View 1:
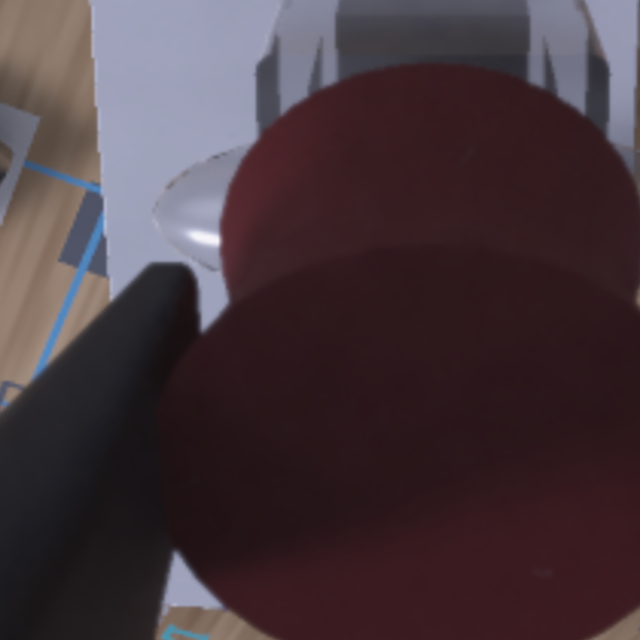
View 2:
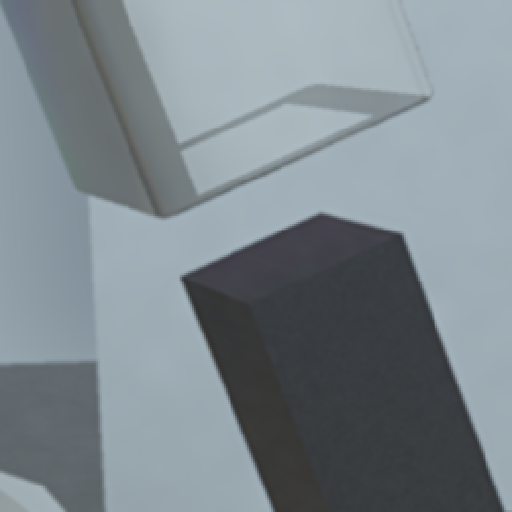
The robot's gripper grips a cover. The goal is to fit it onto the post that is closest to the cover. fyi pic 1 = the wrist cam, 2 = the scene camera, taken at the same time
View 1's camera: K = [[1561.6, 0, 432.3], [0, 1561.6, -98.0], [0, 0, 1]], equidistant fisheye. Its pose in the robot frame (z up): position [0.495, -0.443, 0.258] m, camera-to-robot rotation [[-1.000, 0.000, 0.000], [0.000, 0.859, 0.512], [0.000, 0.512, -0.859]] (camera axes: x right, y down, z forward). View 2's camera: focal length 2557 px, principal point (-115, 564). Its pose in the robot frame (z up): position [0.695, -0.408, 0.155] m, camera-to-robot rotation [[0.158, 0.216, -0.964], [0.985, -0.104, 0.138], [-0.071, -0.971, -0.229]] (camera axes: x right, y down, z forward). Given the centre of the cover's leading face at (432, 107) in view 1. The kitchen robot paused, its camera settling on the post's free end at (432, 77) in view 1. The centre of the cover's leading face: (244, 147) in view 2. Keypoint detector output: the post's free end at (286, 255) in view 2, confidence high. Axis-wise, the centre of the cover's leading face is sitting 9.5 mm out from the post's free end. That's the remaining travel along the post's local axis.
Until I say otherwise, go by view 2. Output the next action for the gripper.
It's lined up and straight, so guide it straight on.
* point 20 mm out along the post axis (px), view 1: (432, 145)
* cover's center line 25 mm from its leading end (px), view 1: (432, 207)
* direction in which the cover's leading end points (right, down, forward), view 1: [0.00, -0.20, 0.98]
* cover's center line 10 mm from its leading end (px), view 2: (200, 29)
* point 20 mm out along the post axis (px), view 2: (197, 23)
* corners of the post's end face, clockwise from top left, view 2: (179, 276), (320, 212), (403, 233), (248, 303)
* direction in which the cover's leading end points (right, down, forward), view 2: [0.39, 0.88, 0.26]
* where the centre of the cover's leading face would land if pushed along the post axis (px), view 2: (286, 255)
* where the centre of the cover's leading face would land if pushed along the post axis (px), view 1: (432, 77)
